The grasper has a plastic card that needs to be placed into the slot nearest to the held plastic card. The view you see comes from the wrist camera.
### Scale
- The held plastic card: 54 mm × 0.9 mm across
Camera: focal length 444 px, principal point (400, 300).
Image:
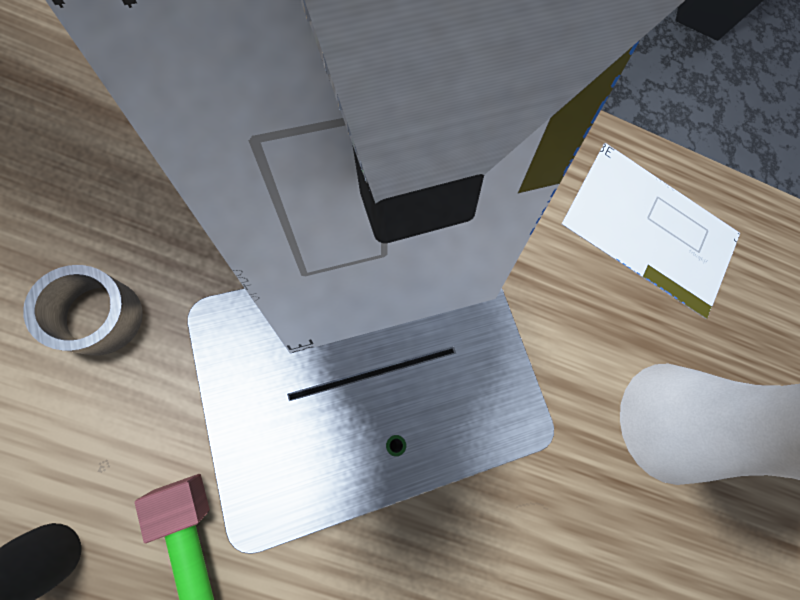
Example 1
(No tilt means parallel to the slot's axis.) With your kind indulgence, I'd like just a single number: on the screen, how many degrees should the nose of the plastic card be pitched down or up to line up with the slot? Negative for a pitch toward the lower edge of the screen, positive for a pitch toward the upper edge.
+6°
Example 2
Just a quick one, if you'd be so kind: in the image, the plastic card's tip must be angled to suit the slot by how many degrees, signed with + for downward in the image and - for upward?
-6°
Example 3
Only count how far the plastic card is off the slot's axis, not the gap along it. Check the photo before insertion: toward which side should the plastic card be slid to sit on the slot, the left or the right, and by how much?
The left, 1.6 mm
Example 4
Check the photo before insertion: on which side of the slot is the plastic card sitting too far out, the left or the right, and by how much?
The right, 1.6 mm
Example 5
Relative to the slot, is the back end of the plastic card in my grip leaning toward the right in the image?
No
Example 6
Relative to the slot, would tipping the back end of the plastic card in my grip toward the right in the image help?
Yes
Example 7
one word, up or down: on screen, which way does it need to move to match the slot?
down
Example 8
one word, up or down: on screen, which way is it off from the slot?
up
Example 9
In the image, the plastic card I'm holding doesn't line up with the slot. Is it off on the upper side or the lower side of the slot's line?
upper
